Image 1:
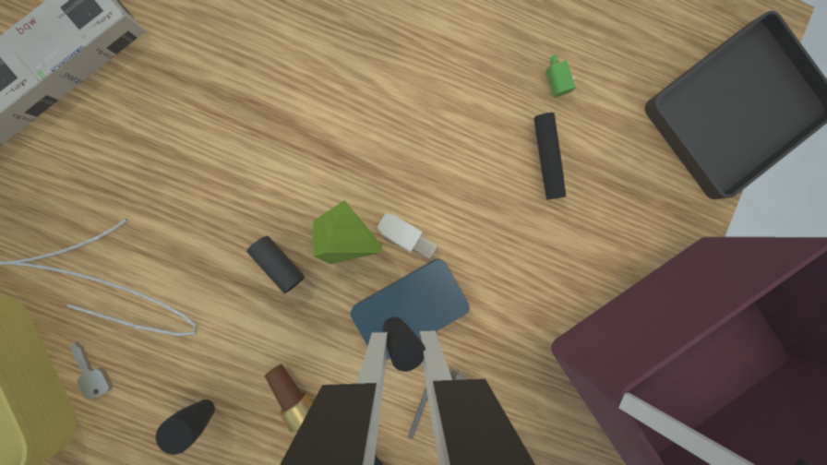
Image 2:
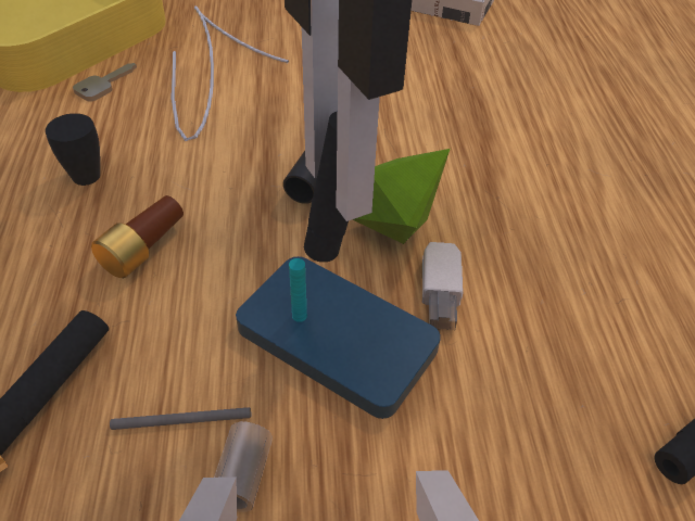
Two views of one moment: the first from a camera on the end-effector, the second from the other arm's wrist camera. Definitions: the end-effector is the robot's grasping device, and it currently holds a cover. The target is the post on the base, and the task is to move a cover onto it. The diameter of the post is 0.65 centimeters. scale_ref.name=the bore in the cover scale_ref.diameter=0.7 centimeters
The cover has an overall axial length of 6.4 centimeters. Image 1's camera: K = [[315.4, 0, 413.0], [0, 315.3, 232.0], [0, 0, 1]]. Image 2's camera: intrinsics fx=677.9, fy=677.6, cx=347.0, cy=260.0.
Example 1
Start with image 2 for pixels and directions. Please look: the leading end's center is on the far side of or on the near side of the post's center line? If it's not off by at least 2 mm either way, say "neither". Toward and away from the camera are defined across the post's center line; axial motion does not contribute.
Far side
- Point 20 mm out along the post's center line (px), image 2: (295, 228)
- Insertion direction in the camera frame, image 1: [-0.04, 0.01, 1.00]
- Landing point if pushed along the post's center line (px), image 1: (394, 326)
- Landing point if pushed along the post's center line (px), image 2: (321, 255)
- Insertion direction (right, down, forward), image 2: [-0.02, 0.67, 0.74]

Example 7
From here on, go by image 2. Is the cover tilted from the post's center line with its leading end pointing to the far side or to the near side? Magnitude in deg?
4 degrees to the far side
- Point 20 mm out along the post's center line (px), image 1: (393, 355)
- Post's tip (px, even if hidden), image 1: (394, 343)
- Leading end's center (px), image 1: (393, 328)
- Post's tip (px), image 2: (297, 264)
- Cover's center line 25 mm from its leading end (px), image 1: (398, 336)
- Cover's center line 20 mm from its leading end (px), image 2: (329, 214)

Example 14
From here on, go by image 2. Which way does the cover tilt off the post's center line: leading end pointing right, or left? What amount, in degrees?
9 degrees left

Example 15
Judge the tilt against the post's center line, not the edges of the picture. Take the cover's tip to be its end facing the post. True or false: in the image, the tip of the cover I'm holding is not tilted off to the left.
False
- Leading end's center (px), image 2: (321, 248)
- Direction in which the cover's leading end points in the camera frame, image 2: [-0.18, 0.61, 0.77]

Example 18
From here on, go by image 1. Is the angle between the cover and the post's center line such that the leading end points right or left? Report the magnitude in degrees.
7 degrees left

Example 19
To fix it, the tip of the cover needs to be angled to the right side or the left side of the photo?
It needs to be angled to the right side.
